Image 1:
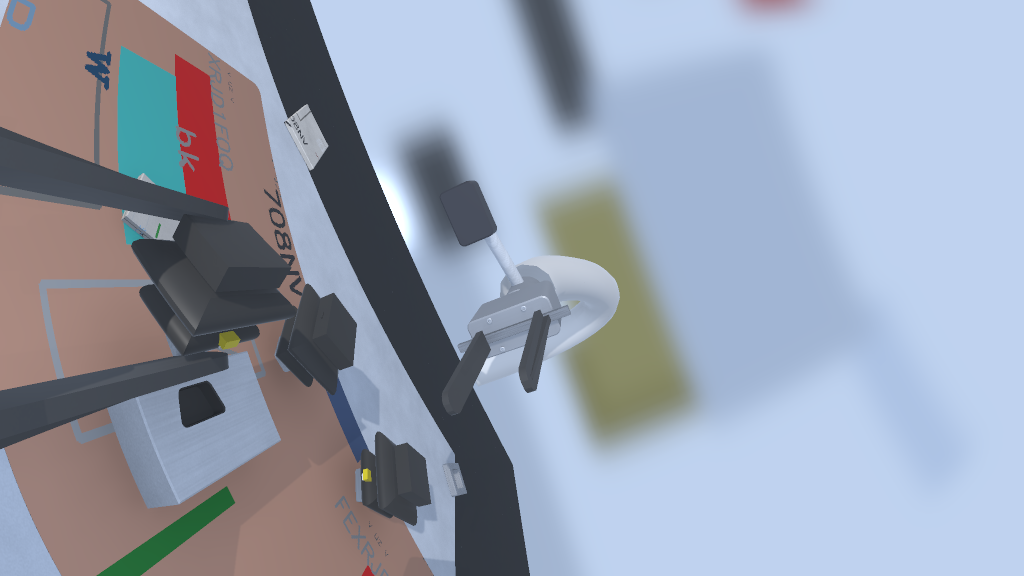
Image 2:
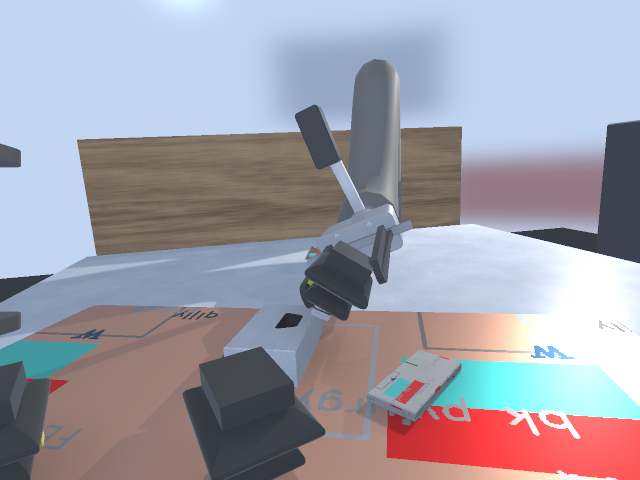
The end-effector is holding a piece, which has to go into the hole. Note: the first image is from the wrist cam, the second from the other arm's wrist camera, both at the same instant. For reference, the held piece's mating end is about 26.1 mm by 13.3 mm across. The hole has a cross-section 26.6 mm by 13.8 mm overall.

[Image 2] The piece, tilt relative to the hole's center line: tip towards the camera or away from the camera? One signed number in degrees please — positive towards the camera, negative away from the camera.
-6

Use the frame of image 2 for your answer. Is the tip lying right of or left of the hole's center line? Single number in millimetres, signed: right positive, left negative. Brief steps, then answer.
Tip at (321, 312), hole at (290, 320)
Gap along the axis ≈ 6.3 mm
Pushed straight in, it lands at (322, 320)
Its miss has a component of 32.1 px right
Scale that way ≈ 1.41 px/mm
Offset = 32.1 / 1.41 = 22.8 mm
Final answer: 22.8

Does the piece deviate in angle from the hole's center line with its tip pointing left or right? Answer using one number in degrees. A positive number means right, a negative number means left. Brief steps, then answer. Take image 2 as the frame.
Tip at (321, 312)
30 mm back along its center line: (342, 276)
If it were straight, that would be at (319, 271)
The difference has a component of 22.0 px right
At about 1.45 px/mm, that's 22.0 / 1.45 = 15.2 mm
Its tail end leans asin(15.2 / 30) = 30° that way, so its tip points left
Final answer: -30

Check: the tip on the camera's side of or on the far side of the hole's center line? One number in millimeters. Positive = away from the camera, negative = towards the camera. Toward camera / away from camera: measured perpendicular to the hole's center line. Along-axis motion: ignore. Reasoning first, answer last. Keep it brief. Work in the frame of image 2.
Image 2: tip at (321, 312), hole at (290, 320)
Image 1: tip at (188, 342), hole at (200, 402)
Let g be the gap along the axis, d the offset away from image 2's camera, and s the offset to the right in image 2
s ≈ 22.8 mm
In image 2 it looks 3.6 mm out along the axis: 0.92 g + 0.39 d - 0.02 s = 3.6
In image 1 it looks 3.4 mm out along the axis: 0.68 g - 0.71 d - 0.18 s = 3.4
Solving: g = 6.3 mm, d = -4.5 mm
Final answer: -4.5
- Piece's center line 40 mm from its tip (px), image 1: (229, 259)
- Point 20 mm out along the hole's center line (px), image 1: (231, 390)
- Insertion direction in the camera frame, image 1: [-0.94, 0.35, 0.03]
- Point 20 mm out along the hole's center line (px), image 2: (288, 293)
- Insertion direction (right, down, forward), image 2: [0.05, 0.98, 0.19]
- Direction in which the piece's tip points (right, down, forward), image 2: [-0.47, 0.86, 0.22]
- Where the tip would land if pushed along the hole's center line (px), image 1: (179, 347)

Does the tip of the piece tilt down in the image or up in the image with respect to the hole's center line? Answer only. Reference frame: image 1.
Down

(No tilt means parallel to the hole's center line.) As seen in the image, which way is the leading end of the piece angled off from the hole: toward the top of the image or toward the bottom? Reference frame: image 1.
bottom
